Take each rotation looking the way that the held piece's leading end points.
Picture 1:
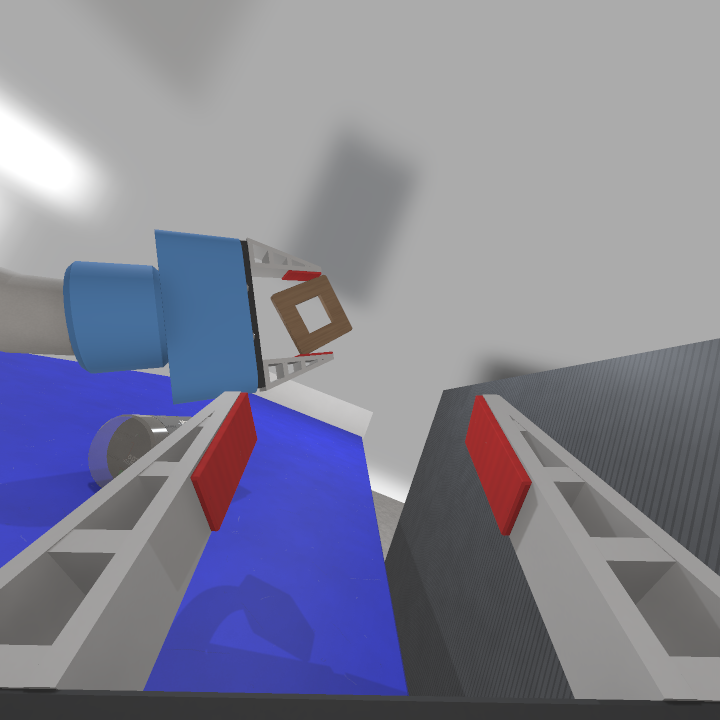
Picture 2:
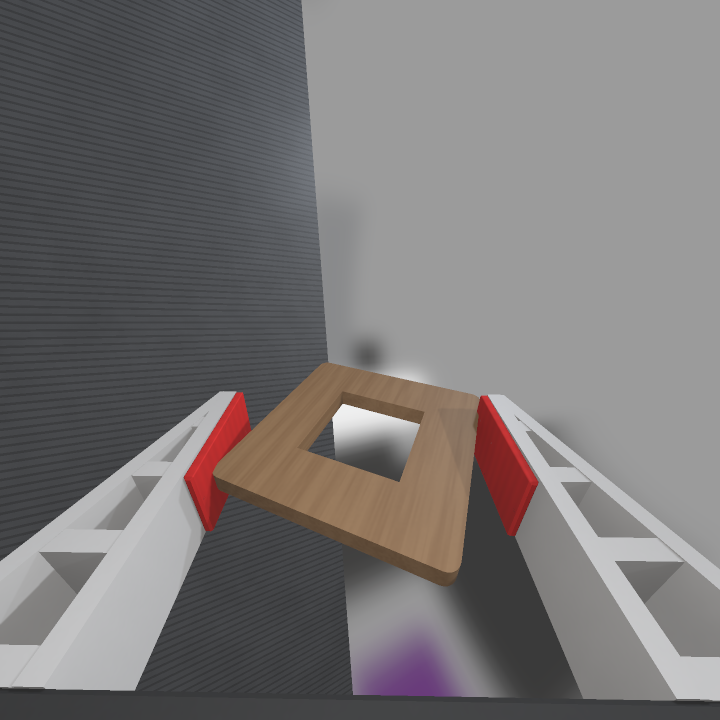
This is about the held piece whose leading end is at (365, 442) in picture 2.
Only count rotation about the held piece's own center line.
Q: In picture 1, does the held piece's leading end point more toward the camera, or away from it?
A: toward
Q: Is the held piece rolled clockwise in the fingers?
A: yes
